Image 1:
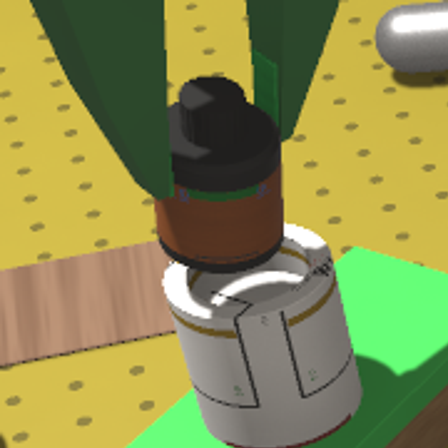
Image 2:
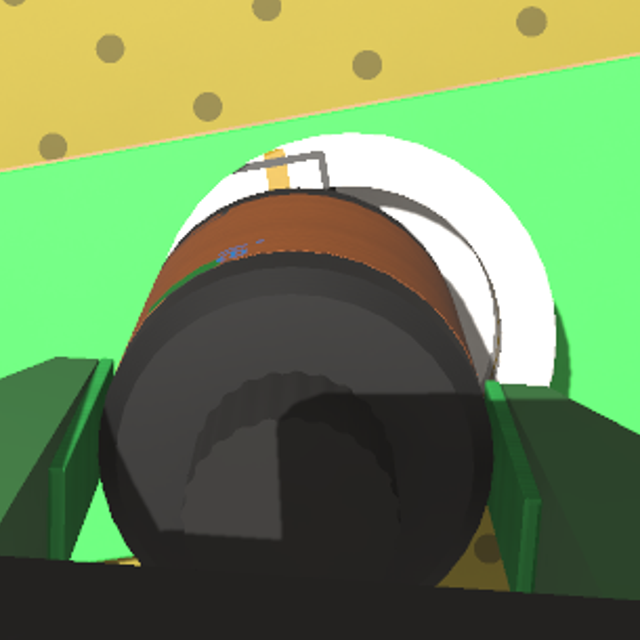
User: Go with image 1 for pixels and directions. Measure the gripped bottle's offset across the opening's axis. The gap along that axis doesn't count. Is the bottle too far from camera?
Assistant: No
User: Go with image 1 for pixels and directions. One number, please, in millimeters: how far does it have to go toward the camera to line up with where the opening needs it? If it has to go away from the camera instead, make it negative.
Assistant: -2.1 mm
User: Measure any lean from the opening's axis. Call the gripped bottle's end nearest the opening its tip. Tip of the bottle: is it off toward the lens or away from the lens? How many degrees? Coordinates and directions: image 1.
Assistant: Away from the lens, 8°
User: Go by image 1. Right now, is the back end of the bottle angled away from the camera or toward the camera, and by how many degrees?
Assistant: Toward the camera, 8 degrees
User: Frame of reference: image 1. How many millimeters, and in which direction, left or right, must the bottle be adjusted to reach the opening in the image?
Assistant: 5.3 mm, right
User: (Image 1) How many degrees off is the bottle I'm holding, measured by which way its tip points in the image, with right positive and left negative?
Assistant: -9°
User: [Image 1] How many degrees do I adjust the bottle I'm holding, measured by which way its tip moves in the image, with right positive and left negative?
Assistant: 9°
